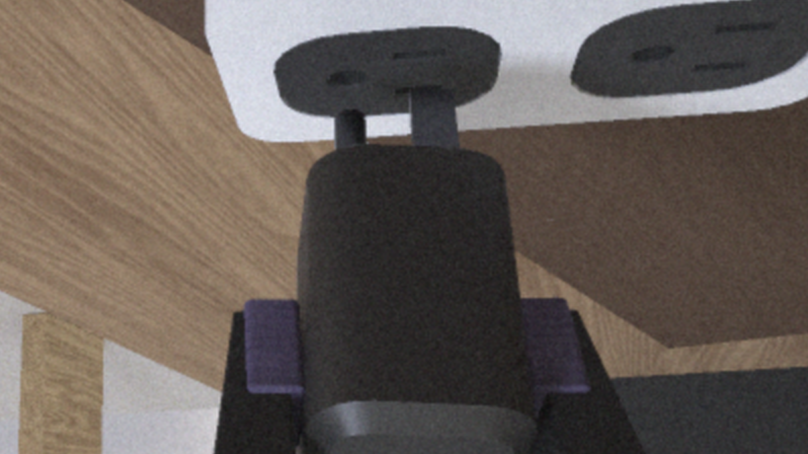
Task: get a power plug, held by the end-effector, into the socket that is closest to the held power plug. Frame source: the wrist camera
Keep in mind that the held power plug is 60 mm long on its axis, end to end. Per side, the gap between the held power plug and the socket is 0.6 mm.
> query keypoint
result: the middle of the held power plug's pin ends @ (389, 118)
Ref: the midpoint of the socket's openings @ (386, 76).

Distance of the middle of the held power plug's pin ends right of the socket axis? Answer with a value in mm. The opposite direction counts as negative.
0.2

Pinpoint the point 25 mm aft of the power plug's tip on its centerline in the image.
(397, 253)

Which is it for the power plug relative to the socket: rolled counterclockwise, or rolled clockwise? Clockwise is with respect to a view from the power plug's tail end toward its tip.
Clockwise

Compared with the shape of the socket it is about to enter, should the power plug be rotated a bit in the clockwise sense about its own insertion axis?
No

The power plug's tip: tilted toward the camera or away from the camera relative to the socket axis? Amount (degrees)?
20° away

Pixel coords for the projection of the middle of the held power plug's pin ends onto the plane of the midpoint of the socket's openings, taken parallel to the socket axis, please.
(386, 65)

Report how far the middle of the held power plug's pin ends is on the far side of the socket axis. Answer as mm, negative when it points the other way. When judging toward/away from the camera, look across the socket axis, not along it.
-3.9

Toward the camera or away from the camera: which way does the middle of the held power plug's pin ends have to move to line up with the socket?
Away

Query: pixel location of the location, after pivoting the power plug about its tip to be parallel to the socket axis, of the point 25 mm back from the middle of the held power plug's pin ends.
(396, 279)

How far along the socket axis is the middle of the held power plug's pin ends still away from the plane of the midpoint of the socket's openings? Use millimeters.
8.7 mm
